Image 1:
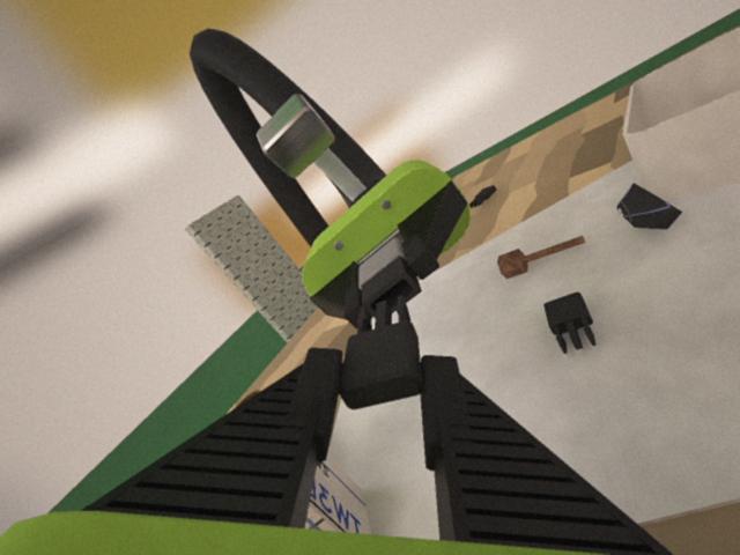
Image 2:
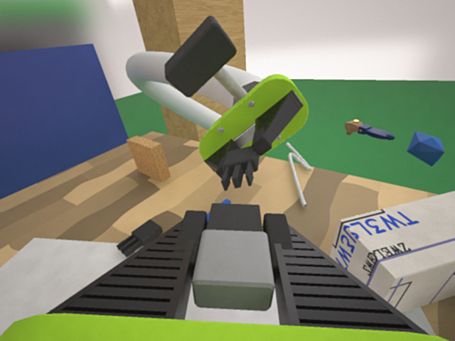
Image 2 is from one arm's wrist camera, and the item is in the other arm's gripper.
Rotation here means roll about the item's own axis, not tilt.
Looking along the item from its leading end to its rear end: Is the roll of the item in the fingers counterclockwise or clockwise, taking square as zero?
Clockwise
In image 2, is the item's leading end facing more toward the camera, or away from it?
Toward
